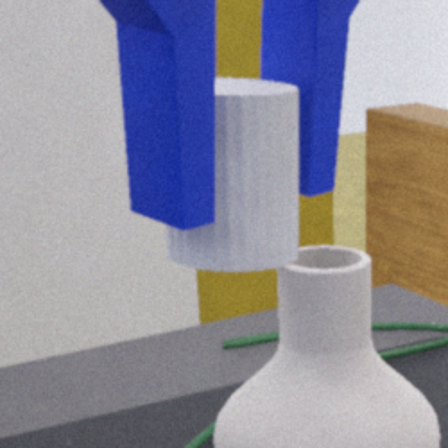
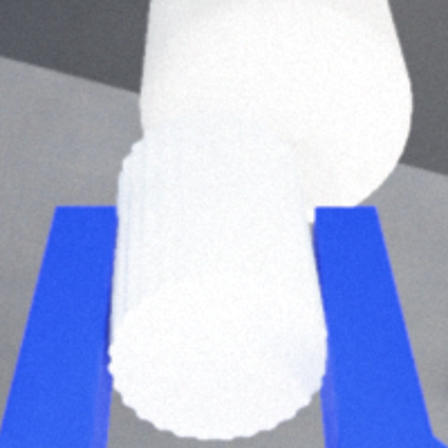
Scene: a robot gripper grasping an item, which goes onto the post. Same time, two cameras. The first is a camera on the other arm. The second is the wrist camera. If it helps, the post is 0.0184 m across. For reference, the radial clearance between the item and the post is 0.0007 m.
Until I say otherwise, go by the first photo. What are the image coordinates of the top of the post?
x=323, y=258
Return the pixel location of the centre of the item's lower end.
x=233, y=254
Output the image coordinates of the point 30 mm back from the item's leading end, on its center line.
x=228, y=93
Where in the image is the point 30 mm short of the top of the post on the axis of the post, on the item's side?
x=320, y=99
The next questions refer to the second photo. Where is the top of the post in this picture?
x=287, y=259
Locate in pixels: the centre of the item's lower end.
x=209, y=186
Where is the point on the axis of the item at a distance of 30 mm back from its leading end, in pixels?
x=219, y=350
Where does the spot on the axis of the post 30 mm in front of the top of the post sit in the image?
x=301, y=431
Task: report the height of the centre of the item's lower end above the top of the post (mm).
0.7 mm
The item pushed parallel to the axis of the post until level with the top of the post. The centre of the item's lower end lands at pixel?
x=209, y=183
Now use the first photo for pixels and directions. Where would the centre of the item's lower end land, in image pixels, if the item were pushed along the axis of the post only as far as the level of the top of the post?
x=233, y=258
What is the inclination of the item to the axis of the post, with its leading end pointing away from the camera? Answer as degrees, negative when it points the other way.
-2
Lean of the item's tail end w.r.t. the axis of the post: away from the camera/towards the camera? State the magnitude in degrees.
Away, 2 deg
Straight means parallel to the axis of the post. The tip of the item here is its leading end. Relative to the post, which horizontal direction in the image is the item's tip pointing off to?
Left
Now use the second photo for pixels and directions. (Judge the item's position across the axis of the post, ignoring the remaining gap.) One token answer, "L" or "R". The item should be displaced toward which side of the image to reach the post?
R
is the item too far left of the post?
yes
